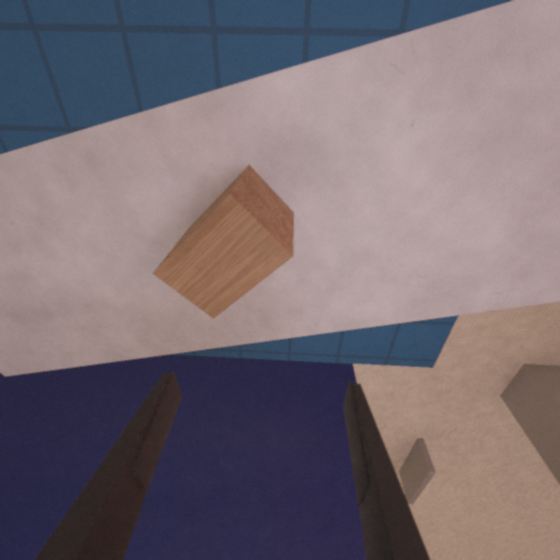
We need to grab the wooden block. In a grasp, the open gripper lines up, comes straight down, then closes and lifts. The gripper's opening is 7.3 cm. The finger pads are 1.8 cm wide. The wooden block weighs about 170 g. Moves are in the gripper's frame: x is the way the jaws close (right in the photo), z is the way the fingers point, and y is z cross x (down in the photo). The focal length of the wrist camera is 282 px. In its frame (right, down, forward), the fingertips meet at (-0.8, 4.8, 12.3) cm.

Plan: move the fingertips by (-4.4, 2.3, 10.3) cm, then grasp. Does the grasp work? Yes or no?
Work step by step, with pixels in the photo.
Open fingertips: (174, 288) and (266, 292)
Their height above the table: 4.2 cm
Way in: clear.
The fingers overlap it by 3.1 cm from their tips.
They meet a corner or a slope.
That's too steep for friction to hold.
Answer: No

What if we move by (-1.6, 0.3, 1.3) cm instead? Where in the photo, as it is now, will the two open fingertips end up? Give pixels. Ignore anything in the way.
(156, 364) and (307, 372)

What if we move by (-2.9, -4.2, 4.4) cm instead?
(135, 250) and (284, 256)

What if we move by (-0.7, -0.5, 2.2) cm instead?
(177, 339) and (325, 346)
